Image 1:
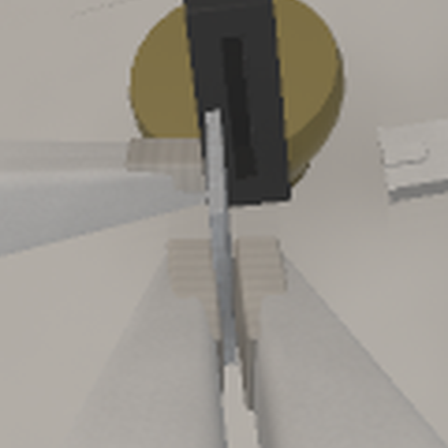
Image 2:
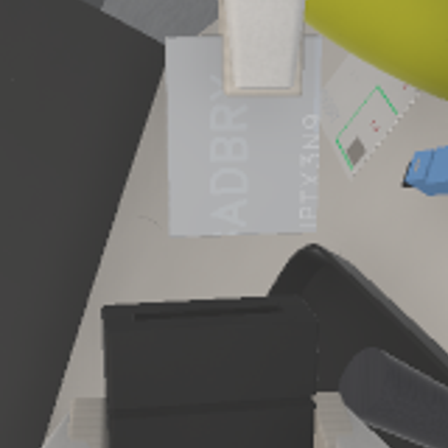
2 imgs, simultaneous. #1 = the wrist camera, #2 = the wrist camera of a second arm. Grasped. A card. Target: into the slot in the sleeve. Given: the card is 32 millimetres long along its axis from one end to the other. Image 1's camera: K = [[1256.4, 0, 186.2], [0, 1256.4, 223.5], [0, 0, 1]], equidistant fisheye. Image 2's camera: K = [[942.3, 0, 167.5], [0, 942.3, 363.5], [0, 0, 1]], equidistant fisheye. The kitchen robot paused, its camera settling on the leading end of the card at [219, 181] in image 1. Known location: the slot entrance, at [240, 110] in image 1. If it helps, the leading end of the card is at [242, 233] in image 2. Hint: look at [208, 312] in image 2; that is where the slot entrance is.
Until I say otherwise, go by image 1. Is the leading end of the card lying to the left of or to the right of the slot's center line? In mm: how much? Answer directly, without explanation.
4.8 mm left
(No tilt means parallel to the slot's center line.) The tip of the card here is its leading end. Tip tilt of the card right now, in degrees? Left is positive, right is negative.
-2°
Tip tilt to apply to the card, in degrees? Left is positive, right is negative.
+2°
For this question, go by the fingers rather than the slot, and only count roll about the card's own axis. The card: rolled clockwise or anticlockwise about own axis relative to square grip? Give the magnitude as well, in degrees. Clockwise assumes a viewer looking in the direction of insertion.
5° anticlockwise
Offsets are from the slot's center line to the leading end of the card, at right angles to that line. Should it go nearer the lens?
Yes
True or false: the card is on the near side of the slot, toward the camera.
False
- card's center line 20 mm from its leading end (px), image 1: [222, 246]
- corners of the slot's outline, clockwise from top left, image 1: [221, 38], [243, 36], [258, 177], [237, 180]
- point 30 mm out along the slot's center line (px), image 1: [254, 195]
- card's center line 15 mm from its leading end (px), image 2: [243, 142]
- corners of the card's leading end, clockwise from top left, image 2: [168, 234], [313, 229], [316, 233], [169, 238]
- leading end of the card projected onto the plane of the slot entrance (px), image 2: [241, 320]
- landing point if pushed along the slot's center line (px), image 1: [214, 140]
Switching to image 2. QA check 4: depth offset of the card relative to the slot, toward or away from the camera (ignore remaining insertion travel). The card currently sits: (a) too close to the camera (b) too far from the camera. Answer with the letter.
a
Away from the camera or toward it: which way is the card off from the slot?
toward
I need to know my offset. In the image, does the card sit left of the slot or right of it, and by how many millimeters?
Right of it, 5.7 mm
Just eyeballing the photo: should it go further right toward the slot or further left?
It should go further left.
